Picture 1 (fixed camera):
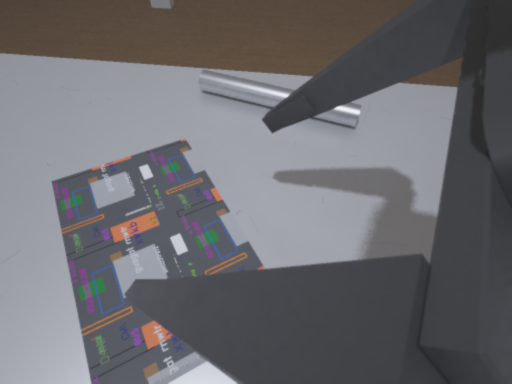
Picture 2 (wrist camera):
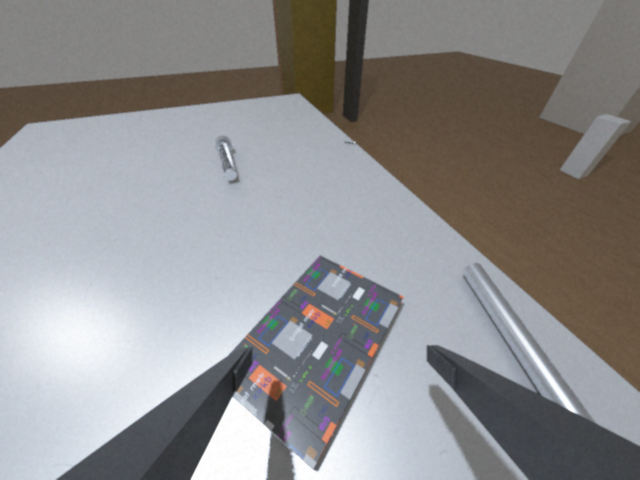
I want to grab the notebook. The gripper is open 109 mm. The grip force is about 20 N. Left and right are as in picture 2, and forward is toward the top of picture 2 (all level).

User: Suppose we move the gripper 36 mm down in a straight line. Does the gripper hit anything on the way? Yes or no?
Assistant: No
